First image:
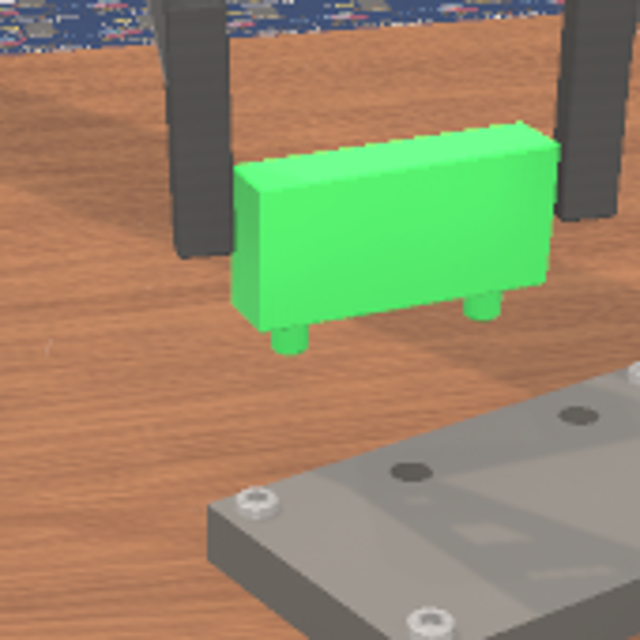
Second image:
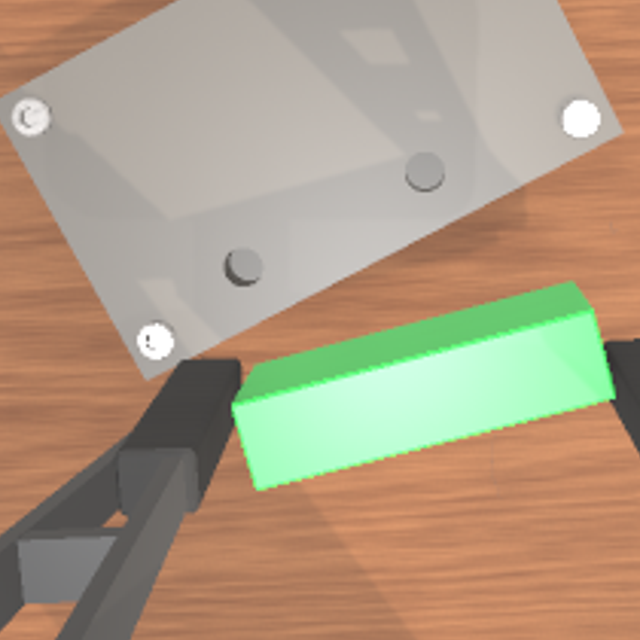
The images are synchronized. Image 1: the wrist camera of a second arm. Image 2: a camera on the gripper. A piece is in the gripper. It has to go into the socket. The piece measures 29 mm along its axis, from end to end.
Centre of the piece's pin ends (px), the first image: (386, 332)
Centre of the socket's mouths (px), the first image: (497, 443)
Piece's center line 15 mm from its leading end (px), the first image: (391, 242)
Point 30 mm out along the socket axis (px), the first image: (515, 259)
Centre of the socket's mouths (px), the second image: (333, 220)
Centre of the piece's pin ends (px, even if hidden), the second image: (423, 351)
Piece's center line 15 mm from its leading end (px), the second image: (423, 375)
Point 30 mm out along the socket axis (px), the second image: (314, 245)
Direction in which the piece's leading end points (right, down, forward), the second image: [0.03, -0.11, 0.99]
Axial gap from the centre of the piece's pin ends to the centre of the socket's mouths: 0.0114 m
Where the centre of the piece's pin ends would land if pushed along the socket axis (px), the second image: (424, 335)
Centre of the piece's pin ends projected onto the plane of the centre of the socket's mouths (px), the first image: (383, 396)
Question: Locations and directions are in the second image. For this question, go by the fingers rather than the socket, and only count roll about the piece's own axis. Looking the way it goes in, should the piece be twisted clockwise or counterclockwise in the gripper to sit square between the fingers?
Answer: It should be twisted clockwise in the gripper.
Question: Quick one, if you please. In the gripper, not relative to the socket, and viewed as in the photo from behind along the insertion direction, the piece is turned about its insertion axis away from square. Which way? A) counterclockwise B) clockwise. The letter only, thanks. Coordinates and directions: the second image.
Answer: A
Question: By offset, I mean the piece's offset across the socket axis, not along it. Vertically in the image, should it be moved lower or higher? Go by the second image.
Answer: Higher
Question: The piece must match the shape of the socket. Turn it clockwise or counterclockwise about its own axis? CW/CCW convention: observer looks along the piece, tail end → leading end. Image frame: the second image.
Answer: Counterclockwise
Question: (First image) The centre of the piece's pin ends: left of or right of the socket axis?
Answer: Left
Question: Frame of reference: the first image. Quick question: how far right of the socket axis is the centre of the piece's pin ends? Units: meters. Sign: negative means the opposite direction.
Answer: -0.0193
